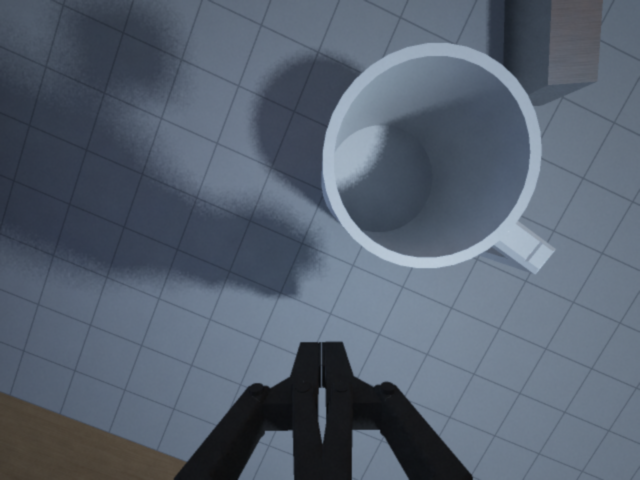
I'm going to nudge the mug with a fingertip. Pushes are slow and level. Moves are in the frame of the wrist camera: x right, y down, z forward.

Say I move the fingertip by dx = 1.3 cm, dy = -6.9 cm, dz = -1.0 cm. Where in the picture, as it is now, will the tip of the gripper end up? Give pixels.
(352, 196)

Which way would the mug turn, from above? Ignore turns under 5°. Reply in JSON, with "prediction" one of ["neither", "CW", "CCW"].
{"prediction": "CW"}
